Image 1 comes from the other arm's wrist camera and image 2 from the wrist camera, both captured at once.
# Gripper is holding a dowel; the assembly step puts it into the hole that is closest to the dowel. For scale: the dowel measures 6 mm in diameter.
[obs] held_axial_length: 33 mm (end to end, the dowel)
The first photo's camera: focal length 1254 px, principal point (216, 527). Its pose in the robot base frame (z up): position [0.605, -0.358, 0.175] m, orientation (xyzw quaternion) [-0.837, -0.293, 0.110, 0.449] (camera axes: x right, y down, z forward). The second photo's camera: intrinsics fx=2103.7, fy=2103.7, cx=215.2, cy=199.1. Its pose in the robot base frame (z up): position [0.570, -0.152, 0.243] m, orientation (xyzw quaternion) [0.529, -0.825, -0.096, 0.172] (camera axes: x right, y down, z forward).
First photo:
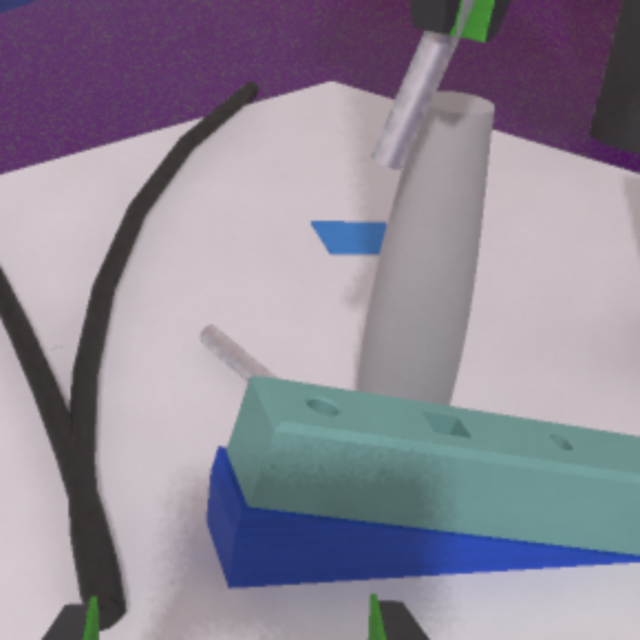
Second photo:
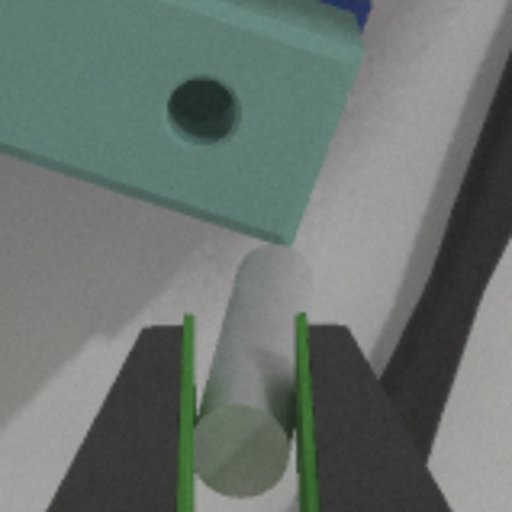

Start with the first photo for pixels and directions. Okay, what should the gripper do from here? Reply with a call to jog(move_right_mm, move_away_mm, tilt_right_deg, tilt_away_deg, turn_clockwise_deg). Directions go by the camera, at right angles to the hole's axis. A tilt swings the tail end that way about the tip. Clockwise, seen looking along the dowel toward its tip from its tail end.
jog(4.5, 4.1, -4, -3, 0)

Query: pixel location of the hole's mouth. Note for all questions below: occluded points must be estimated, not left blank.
(323, 405)

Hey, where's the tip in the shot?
(386, 163)

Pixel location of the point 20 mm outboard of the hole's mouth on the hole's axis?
(356, 317)

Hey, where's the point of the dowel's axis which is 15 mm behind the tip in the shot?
(421, 81)

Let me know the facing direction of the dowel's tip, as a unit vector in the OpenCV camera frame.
[-0.35, 0.81, 0.48]

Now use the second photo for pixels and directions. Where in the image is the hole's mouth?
(201, 113)

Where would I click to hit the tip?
(275, 283)

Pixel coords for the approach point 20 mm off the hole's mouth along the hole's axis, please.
(198, 168)

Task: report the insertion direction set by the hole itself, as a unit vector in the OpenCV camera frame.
[0.01, -0.28, 0.96]

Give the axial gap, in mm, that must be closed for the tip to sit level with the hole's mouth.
50.8 mm

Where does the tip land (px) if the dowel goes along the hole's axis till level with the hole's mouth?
(263, 114)

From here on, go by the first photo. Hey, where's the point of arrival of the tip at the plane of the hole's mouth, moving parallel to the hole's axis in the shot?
(299, 406)

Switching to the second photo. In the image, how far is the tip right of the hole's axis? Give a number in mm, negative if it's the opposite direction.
6.1

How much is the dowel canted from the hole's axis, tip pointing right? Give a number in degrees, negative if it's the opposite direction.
5.0
